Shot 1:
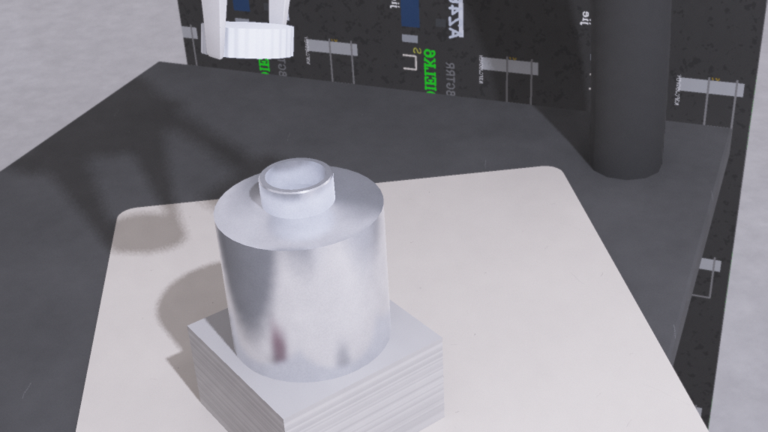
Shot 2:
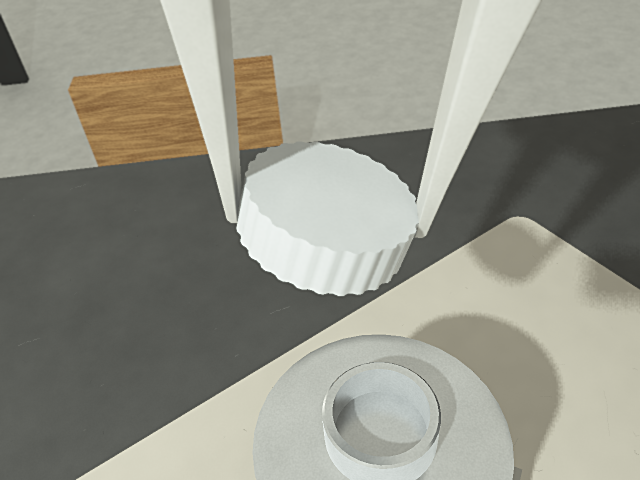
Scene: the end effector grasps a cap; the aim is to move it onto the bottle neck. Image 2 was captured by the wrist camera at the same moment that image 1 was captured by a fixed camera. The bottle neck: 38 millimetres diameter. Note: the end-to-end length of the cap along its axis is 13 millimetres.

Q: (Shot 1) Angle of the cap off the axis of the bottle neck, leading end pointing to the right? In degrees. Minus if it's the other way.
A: -8
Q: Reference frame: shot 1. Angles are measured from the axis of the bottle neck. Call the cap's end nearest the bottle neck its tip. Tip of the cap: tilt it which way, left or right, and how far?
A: 8° to the right
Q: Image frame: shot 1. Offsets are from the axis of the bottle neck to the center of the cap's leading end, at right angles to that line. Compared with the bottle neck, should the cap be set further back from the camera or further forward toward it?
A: Further back
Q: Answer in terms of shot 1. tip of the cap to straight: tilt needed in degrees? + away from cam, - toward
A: +16°
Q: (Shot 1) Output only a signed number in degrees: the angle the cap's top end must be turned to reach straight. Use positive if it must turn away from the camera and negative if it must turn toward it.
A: -16
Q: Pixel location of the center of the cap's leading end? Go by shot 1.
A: [247, 53]
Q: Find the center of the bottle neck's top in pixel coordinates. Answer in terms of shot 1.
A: [295, 174]
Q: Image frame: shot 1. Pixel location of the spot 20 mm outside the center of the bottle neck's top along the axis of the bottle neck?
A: [291, 139]
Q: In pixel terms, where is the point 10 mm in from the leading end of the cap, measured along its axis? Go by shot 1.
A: [247, 32]
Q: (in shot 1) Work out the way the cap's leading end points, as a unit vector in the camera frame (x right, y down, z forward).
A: [-0.05, 0.97, 0.24]
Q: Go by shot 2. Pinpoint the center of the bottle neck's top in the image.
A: [381, 410]
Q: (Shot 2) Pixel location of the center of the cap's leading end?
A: [321, 233]
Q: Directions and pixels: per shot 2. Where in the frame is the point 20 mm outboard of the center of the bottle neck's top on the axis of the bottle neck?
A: [381, 374]
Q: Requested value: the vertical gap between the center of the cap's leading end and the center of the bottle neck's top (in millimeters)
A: 69.6 mm
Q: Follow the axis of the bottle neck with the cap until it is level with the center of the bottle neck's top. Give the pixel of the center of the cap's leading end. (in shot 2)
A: [334, 386]
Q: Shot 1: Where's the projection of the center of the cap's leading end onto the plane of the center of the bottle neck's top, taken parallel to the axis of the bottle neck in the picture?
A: [263, 184]
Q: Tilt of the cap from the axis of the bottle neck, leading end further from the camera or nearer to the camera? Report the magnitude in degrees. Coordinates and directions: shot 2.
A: Nearer, 3°
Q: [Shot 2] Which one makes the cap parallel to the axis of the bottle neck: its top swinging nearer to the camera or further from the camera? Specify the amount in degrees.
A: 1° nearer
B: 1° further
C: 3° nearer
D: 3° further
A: C
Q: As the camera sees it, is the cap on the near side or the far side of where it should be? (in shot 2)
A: the far side
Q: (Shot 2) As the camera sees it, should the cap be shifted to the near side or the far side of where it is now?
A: the near side
